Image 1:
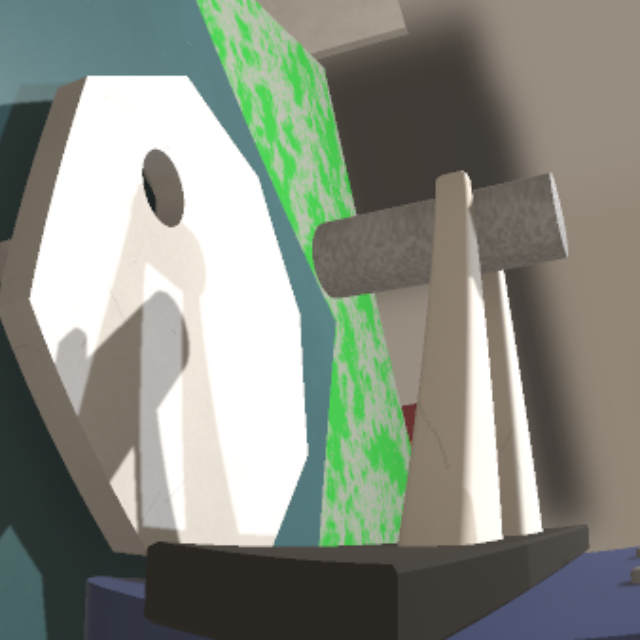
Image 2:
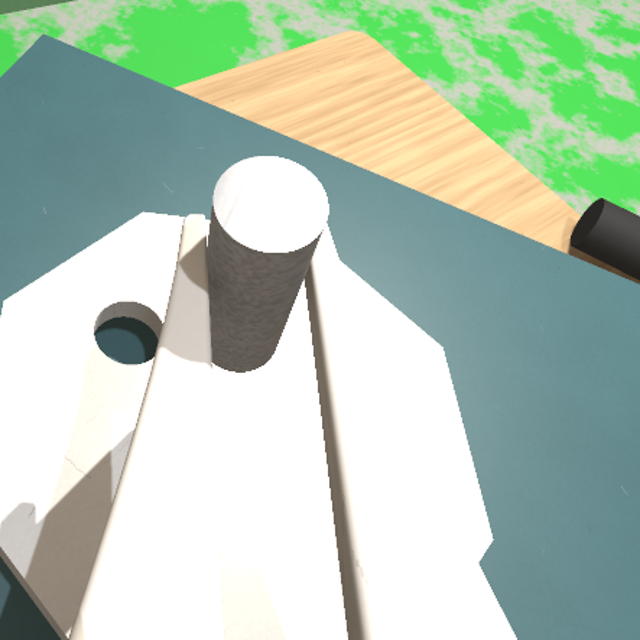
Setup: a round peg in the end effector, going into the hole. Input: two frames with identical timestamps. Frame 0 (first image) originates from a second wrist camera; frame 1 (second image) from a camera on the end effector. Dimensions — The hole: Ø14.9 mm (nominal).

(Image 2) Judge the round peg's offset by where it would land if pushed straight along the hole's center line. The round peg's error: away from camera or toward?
Toward the camera.

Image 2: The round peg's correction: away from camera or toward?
Away from the camera.

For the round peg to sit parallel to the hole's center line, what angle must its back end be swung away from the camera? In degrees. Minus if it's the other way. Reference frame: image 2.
9.9

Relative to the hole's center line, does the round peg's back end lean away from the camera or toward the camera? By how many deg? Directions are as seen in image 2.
9.9° toward

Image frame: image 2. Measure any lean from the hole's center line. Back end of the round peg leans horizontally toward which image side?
Left
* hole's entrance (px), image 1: [164, 187]
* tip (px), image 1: [331, 260]
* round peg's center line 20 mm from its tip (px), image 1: [437, 240]
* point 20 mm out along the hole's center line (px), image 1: [261, 160]
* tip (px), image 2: [237, 332]
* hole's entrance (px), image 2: [129, 331]
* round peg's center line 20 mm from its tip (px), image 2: [250, 279]
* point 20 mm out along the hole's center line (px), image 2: [143, 278]
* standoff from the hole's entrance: 26.9 mm
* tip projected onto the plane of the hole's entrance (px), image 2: [203, 400]
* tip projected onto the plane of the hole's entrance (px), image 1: [199, 288]

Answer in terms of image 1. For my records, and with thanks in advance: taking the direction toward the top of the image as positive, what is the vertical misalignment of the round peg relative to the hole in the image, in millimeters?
-20.0 mm

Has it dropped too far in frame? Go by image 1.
Yes

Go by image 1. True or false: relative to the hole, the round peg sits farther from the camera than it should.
True

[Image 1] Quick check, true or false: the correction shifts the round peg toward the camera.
True
